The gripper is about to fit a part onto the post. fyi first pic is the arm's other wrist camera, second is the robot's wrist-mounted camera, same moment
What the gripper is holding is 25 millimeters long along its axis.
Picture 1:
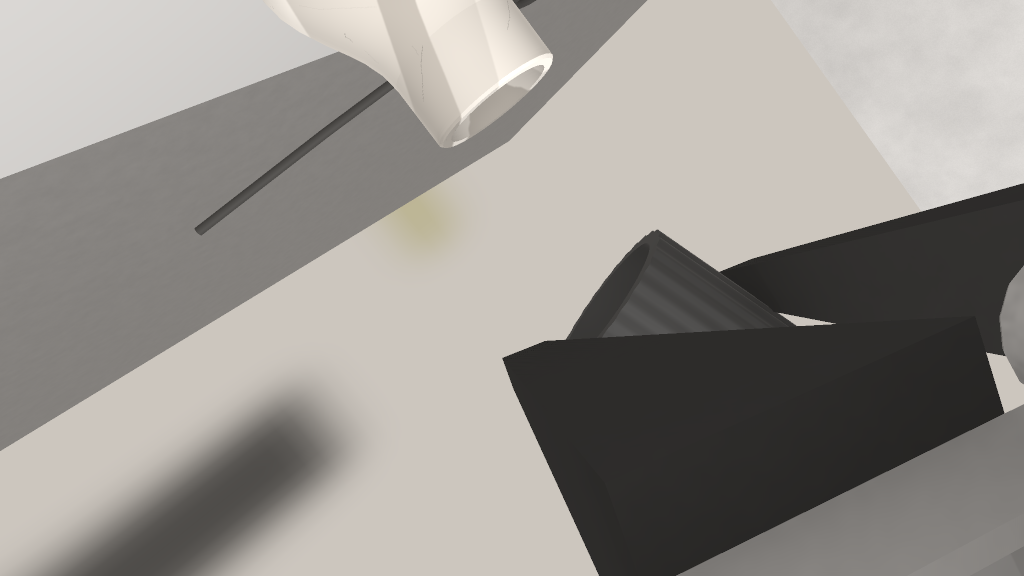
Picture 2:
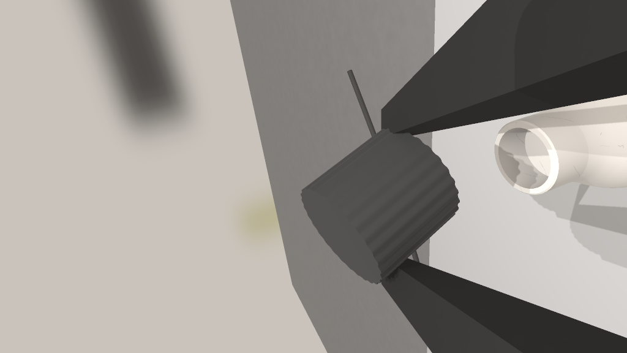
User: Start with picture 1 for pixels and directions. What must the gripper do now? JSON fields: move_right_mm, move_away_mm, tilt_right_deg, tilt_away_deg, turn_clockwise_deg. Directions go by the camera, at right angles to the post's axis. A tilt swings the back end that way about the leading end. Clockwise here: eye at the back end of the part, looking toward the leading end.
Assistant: {"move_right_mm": 5.5, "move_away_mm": 1.5, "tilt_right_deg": -18, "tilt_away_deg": -1, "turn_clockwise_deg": 0}
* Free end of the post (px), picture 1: [497, 104]
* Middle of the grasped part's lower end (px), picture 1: [602, 305]
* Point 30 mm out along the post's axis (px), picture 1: [617, 263]
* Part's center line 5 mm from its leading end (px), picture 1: [629, 324]
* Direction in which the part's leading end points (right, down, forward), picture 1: [-0.83, -0.56, -0.04]
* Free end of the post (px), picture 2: [522, 158]
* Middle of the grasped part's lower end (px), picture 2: [413, 174]
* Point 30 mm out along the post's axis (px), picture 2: [431, 191]
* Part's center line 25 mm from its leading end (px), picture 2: [340, 235]
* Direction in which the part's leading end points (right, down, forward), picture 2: [0.76, -0.57, 0.29]
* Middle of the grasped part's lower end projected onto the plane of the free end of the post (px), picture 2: [516, 138]
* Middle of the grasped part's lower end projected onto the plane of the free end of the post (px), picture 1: [467, 126]
